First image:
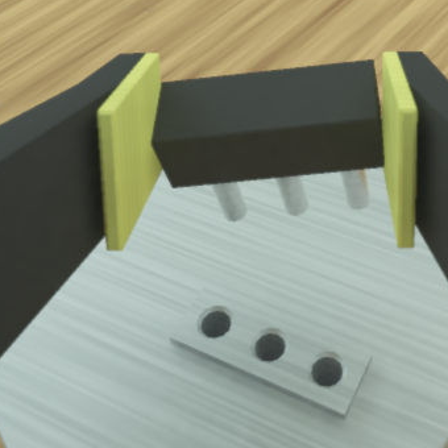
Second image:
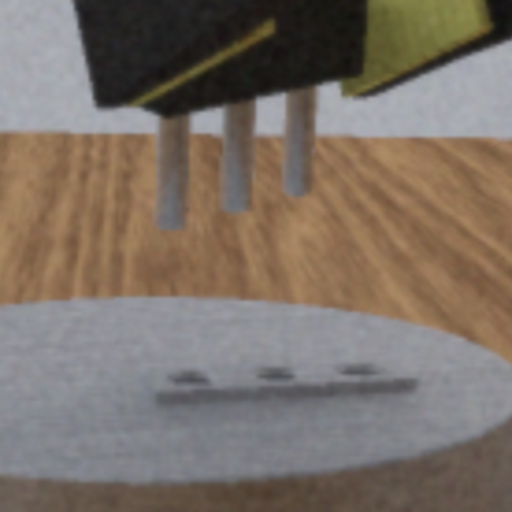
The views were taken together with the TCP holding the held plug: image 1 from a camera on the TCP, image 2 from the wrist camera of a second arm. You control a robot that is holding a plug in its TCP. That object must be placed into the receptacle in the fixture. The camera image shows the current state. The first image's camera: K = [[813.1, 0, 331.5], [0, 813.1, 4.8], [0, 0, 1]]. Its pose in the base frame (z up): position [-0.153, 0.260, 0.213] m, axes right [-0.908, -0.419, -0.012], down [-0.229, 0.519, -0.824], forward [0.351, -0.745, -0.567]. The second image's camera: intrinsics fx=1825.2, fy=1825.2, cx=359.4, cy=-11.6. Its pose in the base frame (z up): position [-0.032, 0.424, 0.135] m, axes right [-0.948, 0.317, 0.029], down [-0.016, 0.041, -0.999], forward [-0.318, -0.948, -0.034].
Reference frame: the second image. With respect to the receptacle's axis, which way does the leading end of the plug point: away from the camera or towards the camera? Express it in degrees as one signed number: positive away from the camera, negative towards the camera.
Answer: 12

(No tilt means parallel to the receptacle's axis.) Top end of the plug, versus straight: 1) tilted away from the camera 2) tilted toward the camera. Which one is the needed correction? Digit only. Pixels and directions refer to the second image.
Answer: 1

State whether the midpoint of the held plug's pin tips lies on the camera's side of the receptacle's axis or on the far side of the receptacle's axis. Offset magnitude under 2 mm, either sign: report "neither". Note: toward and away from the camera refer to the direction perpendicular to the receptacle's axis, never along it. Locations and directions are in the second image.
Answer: Far side

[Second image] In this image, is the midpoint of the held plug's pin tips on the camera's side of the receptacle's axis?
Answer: No

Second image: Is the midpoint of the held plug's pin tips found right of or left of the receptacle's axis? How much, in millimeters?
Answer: Left, 7 mm

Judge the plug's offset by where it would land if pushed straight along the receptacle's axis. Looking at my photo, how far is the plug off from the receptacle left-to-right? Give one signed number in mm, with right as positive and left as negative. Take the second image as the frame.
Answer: -7 mm

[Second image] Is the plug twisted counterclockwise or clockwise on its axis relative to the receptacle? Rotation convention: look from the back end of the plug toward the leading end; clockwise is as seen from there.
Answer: Counterclockwise
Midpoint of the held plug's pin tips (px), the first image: [296, 205]
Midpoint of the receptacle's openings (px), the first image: [269, 345]
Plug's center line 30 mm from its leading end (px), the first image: [266, 107]
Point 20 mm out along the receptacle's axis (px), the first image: [263, 278]
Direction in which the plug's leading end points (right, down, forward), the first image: [0.13, 0.71, 0.69]
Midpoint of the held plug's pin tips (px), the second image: [236, 207]
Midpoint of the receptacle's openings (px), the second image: [277, 373]
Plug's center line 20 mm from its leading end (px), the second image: [240, 76]
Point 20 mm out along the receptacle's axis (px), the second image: [281, 230]
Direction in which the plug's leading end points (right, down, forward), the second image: [-0.05, 0.97, 0.24]
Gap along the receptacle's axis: 21 mm
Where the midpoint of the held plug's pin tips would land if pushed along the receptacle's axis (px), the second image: [232, 346]
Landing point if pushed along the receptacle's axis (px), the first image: [300, 273]
